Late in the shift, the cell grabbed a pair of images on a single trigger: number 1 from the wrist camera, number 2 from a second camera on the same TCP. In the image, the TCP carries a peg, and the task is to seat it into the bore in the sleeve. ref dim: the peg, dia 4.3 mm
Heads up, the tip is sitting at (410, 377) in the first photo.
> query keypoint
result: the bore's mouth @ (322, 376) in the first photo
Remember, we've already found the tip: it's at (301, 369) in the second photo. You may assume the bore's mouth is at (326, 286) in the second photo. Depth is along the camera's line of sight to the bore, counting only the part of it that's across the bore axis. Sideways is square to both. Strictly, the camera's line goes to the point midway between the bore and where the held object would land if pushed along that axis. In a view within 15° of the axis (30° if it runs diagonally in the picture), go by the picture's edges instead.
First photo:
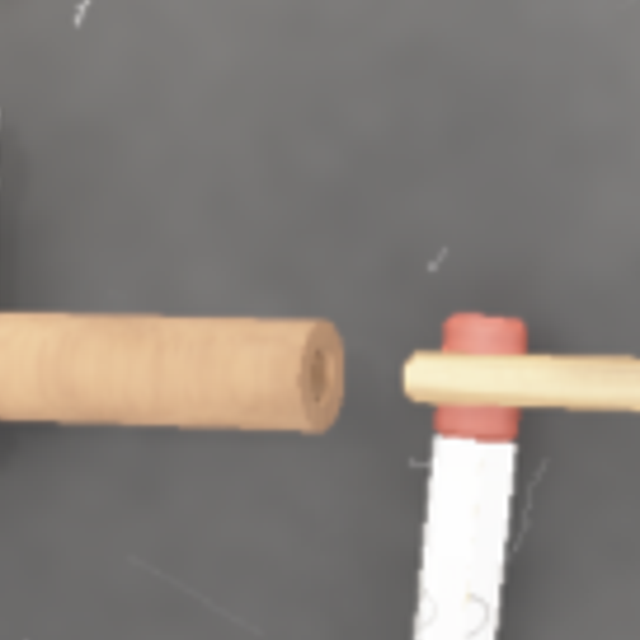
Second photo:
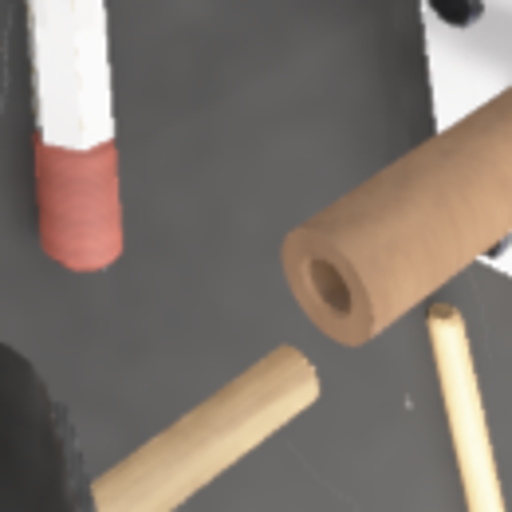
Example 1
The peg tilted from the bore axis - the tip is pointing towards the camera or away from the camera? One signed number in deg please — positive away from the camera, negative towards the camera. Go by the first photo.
0
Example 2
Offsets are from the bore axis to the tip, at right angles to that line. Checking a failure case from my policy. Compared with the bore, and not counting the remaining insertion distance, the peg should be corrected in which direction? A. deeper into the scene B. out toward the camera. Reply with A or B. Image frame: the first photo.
A
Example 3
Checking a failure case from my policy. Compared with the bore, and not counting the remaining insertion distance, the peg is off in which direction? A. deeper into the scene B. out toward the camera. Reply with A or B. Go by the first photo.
B
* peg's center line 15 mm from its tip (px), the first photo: (578, 382)
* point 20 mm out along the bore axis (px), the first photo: (535, 382)
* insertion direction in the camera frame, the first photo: [-0.98, -0.03, 0.20]
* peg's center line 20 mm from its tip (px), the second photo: (142, 488)
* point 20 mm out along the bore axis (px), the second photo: (181, 389)
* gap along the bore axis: 10 mm
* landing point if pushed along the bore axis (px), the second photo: (373, 315)
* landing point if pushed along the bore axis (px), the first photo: (299, 373)
